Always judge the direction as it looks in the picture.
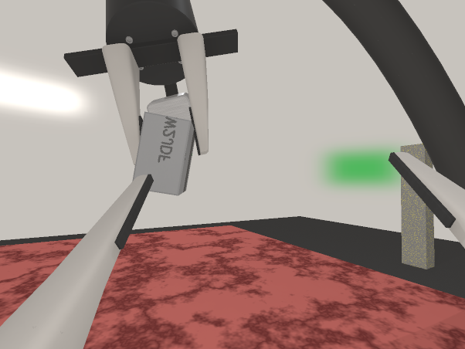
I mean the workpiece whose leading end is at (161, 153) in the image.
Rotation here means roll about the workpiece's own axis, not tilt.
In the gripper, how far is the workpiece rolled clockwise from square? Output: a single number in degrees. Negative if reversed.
22
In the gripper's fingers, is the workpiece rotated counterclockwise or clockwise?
Clockwise
